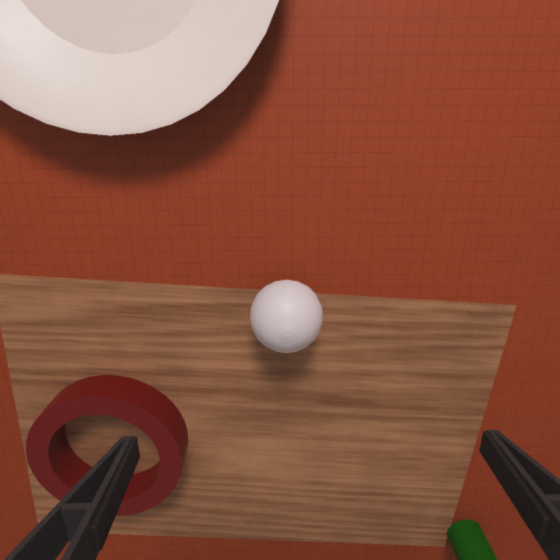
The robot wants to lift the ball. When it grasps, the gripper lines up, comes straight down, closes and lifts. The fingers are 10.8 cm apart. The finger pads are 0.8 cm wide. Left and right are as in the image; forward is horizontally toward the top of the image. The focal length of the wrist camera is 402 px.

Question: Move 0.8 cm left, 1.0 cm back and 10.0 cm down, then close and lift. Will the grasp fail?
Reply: Yes

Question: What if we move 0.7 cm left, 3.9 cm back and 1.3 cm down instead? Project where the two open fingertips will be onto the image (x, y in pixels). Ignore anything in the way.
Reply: (143, 502) and (427, 497)

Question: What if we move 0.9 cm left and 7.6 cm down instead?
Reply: (168, 333) and (388, 330)
